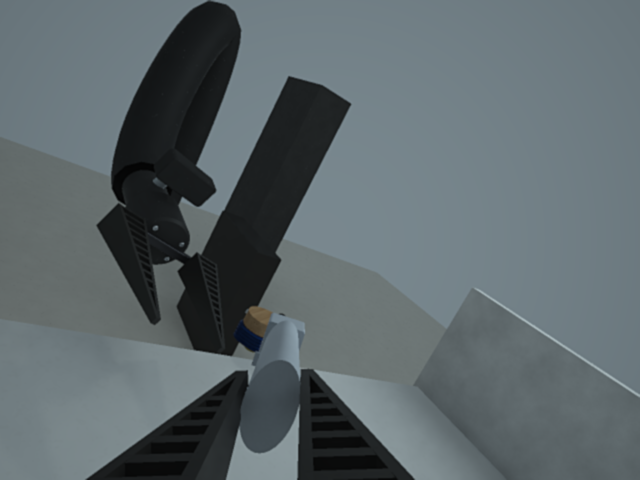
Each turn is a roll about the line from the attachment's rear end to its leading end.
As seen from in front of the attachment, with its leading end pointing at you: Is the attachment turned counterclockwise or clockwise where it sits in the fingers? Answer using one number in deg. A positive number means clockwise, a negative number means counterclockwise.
-19

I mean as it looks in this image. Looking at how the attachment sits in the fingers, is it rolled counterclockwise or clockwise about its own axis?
Clockwise

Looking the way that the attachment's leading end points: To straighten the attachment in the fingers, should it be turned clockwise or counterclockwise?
Counterclockwise

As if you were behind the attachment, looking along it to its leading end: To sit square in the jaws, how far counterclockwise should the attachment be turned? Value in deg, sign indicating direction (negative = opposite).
19
